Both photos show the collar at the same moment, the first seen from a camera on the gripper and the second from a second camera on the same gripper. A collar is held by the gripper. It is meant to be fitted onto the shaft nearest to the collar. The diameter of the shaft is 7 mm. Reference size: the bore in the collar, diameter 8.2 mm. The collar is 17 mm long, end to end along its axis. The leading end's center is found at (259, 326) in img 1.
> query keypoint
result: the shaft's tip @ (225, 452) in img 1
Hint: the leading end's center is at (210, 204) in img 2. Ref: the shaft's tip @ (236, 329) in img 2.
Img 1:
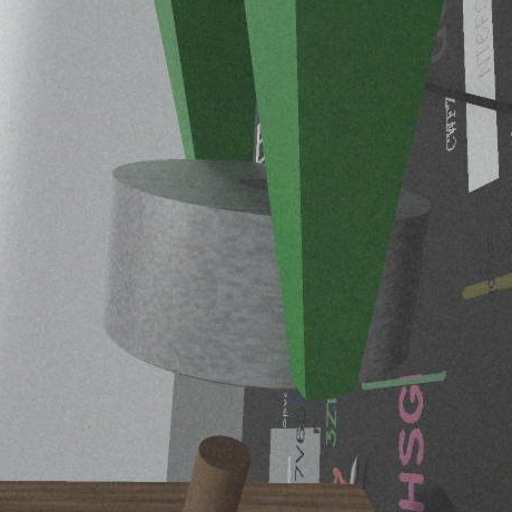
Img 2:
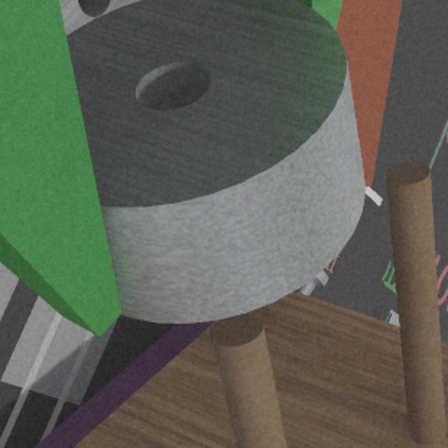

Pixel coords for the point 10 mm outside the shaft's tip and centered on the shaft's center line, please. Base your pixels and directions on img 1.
(242, 387)
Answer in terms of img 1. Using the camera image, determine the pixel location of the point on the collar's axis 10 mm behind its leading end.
(267, 246)
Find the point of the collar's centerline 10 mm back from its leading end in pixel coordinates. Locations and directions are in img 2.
(190, 139)
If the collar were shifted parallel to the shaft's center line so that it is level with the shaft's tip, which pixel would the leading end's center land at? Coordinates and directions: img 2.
(237, 328)
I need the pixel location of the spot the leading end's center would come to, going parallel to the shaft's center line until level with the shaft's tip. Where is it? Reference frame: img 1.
(225, 453)
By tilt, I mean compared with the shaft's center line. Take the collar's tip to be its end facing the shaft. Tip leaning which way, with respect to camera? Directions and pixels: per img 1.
Toward the camera.
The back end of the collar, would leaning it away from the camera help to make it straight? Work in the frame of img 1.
No
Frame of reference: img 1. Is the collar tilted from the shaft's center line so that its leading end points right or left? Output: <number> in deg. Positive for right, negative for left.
+8
